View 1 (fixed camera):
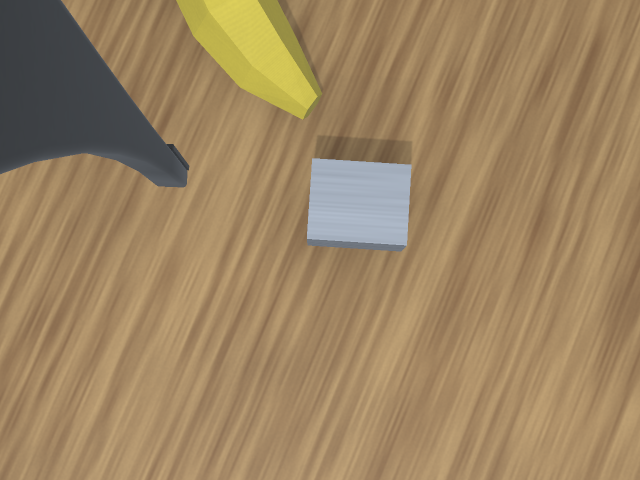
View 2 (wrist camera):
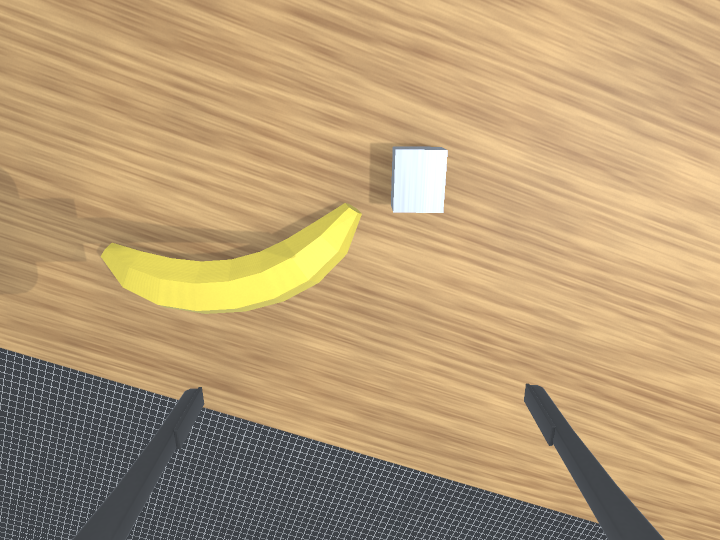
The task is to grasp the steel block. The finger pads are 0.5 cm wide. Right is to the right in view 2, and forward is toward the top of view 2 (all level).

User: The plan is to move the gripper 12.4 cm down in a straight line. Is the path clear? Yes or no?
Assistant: No
